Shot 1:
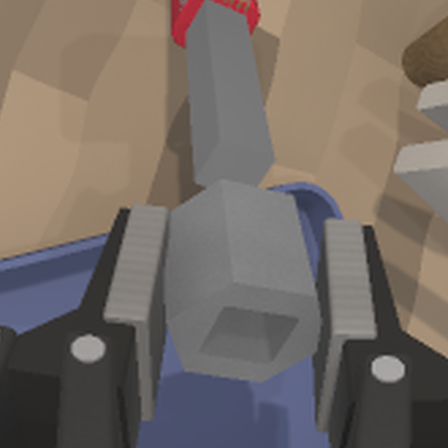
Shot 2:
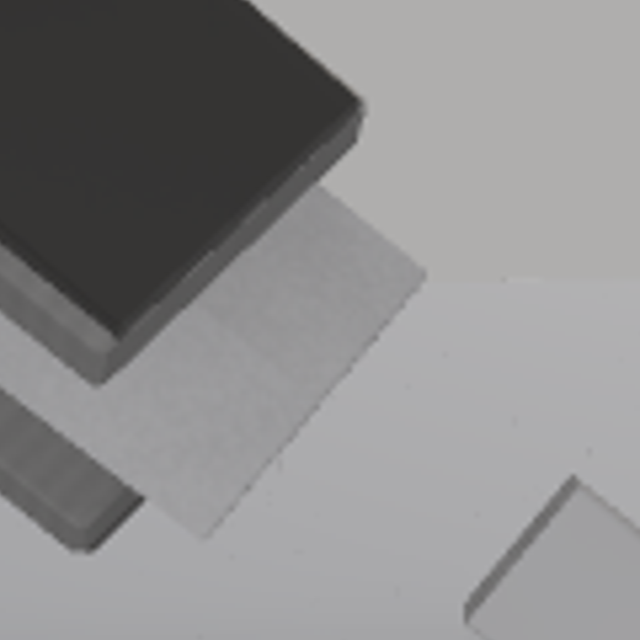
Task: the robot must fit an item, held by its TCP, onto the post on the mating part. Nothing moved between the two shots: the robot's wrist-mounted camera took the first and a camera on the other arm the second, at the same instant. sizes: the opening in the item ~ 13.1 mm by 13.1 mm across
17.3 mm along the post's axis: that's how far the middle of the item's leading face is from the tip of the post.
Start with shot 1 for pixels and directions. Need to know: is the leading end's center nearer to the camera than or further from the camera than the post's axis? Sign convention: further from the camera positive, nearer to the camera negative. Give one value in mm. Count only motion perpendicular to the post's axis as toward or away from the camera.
0.6
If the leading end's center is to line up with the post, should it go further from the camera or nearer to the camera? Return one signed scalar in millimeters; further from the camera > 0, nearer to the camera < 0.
-0.6
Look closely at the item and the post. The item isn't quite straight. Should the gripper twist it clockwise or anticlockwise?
clockwise
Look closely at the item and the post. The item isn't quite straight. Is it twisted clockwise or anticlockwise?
anticlockwise
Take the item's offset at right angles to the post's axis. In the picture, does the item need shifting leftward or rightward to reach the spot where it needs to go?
It needs shifting rightward.
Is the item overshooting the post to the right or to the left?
left
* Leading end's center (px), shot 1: (233, 232)
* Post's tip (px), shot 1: (234, 170)
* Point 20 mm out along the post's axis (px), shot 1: (244, 239)
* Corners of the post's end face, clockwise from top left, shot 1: (221, 137), (277, 158), (247, 201), (193, 182)
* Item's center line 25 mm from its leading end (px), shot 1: (248, 336)
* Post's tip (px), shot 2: (519, 547)
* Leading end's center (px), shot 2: (315, 410)
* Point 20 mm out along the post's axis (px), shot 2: (297, 371)
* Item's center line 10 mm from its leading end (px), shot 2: (201, 321)
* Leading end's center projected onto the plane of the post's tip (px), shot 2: (506, 561)
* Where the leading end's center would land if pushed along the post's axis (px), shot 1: (226, 174)
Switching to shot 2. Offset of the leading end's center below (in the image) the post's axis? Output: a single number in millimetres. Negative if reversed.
1.4
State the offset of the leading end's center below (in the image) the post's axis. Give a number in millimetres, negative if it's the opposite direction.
1.4
